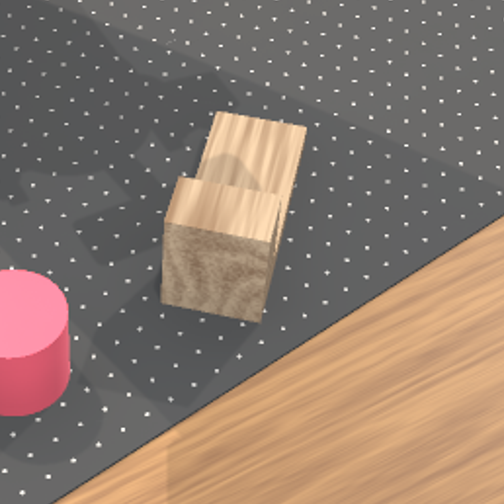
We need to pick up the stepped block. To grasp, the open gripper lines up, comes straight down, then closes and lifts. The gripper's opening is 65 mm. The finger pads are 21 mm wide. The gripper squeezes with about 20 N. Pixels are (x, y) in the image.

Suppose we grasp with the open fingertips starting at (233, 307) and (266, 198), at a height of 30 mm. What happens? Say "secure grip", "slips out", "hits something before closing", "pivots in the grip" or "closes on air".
secure grip
